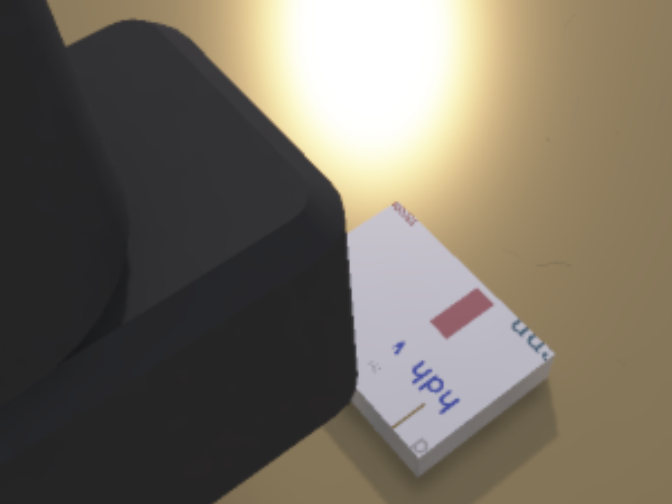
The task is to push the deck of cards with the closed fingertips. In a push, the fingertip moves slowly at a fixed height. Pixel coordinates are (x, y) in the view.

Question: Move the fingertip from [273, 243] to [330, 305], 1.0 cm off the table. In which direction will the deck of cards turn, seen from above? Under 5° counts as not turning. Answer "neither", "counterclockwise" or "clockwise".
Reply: counterclockwise
